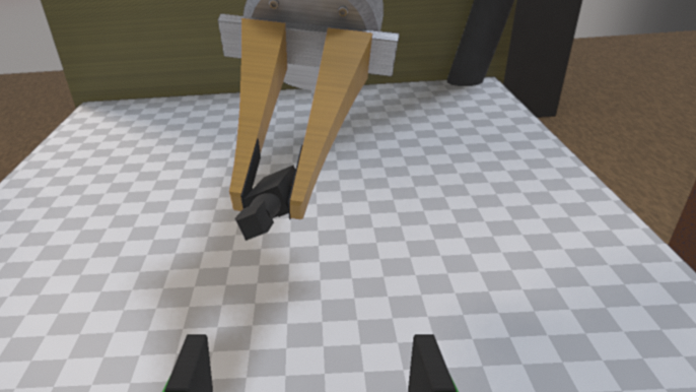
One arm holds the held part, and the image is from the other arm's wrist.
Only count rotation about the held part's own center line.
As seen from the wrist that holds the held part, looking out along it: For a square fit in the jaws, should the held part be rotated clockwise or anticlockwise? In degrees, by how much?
29° anticlockwise
